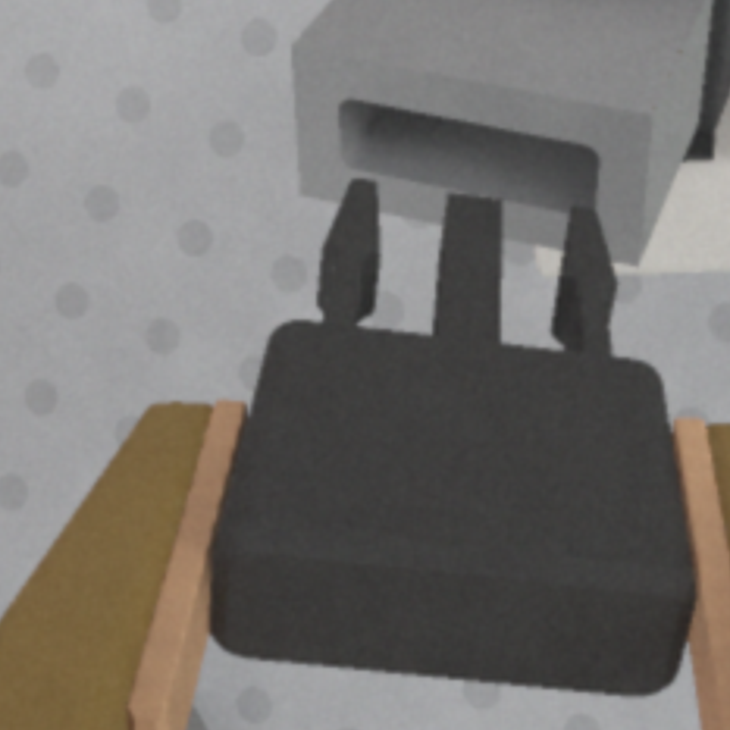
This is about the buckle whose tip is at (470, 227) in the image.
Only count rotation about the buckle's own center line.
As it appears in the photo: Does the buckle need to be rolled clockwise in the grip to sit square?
No
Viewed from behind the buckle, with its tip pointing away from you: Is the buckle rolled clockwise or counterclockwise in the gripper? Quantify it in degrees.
Clockwise, 5.1°
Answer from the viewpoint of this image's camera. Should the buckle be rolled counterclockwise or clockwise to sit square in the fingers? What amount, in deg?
Counterclockwise, 5.1°
